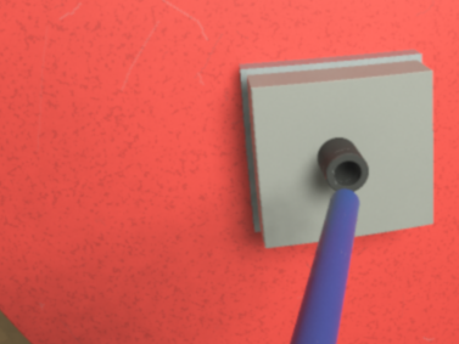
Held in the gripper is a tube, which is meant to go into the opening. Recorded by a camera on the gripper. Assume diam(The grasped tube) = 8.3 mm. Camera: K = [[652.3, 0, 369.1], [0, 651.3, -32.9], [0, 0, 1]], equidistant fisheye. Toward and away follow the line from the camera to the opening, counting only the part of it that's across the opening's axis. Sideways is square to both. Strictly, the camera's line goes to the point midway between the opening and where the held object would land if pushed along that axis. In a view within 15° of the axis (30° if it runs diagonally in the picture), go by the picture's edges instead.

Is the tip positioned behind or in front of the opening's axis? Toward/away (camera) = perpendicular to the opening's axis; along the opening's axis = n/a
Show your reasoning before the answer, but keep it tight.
Tip at [344, 202], opening at [347, 174]
Gap along the axis ≈ 21.0 mm
Pushed straight in, it lands at [329, 174]
Its miss has a component of 8.9 px toward the viewer
Scale that way ≈ 2.87 px/mm
Offset = 8.9 / 2.87 = 3.1 mm
Answer: In front

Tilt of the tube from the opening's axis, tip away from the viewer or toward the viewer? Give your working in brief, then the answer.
Tip at [344, 202]
50 mm back along its center line: [324, 293]
If it were straight, that would be at [398, 298]
The difference has a component of 33.3 px toward the viewer
At about 3.74 px/mm, that's 33.3 / 3.74 = 8.9 mm
Its tail end leans asin(8.9 / 50) = 10° that way, so its tip points away from the viewer
Answer: Away

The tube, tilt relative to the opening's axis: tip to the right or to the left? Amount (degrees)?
15° right

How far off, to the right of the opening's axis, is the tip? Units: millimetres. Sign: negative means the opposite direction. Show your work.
Tip at [344, 202], opening at [347, 174]
Gap along the axis ≈ 21.0 mm
Pushed straight in, it lands at [329, 174]
Its miss has a component of 16.2 px to the left
Scale that way ≈ 3.22 px/mm
Offset = 16.2 / 3.22 = 5.0 mm
Answer: -5.0
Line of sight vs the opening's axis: 27°
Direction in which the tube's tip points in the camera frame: [0.05, -0.04, 1.00]
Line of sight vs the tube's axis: 24°
